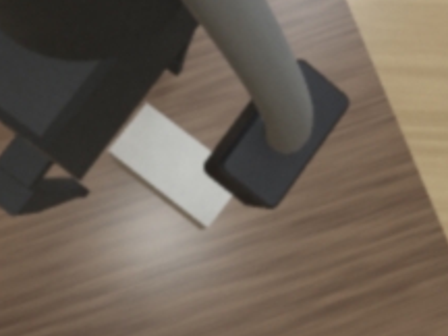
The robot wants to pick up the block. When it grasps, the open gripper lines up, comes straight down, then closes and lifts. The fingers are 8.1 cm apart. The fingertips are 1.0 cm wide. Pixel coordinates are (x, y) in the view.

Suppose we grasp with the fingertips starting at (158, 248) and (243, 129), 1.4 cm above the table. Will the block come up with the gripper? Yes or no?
Yes
